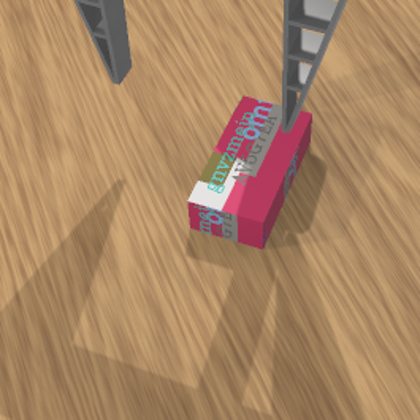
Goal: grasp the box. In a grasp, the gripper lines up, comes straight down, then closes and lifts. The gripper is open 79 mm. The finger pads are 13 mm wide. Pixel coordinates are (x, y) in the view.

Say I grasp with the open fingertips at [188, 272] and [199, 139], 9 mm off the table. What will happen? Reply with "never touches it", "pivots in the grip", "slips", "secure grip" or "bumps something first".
slips
